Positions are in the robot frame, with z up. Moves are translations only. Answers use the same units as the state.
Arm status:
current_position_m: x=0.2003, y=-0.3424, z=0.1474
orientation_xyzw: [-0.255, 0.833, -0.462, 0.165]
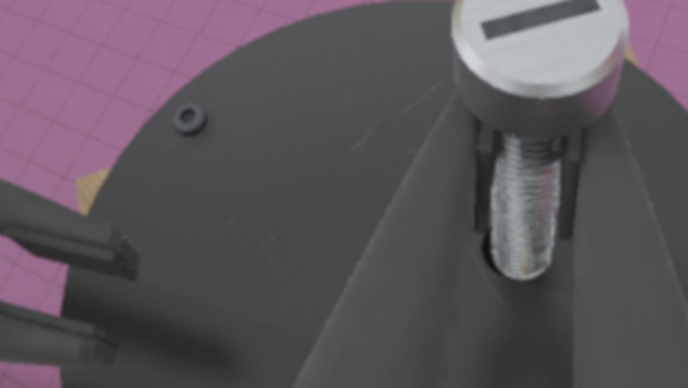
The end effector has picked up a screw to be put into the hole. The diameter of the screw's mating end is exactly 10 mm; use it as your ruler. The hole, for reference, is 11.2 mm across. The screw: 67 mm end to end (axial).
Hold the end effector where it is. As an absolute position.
x=0.2003, y=-0.3424, z=0.1474
